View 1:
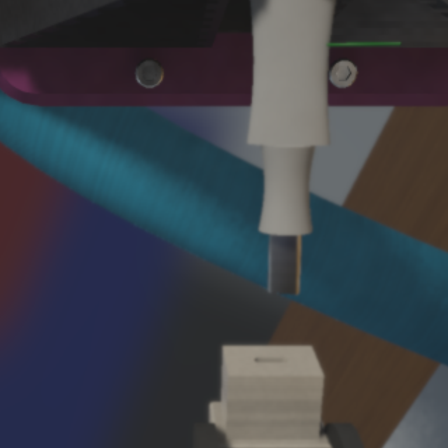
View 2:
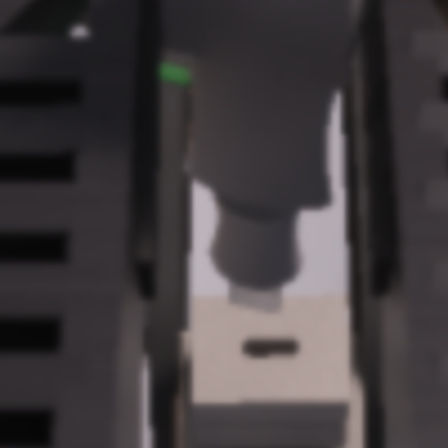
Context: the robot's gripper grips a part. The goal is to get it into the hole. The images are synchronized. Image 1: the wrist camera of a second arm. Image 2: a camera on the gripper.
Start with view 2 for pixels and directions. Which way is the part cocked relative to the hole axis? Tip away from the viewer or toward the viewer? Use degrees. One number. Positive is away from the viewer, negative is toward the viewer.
2.5

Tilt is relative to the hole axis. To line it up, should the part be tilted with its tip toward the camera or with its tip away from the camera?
Tilt it 2.5° with its tip toward the camera.

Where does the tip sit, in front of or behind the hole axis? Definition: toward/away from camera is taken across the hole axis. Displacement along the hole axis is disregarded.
In front

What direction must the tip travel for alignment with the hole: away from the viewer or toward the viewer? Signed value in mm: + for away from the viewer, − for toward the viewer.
0.8

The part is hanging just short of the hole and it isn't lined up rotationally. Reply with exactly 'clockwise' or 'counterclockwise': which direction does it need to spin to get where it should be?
counterclockwise

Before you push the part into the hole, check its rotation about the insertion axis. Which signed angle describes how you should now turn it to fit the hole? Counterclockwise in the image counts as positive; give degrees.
+15.2°

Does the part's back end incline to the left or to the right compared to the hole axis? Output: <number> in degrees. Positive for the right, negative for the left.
1.1

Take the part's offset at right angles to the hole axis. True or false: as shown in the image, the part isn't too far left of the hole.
False

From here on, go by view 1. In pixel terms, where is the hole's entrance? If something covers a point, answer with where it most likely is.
(271, 360)

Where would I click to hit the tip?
(283, 292)

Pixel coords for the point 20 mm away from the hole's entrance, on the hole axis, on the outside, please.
(279, 211)

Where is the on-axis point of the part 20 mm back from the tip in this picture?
(288, 134)

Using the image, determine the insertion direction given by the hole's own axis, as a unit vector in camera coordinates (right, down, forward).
[0.00, 0.93, 0.37]

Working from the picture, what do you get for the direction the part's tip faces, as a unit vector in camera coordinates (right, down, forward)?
[0.02, 0.94, 0.33]

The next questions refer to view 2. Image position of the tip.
(254, 303)

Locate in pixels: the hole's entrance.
(270, 347)

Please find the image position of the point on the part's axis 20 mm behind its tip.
(258, 175)

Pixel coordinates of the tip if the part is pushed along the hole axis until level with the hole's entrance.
(255, 357)

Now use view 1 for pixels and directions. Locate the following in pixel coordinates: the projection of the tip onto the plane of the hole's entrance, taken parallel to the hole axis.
(279, 357)

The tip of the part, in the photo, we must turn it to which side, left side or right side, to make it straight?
left

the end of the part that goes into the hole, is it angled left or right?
right
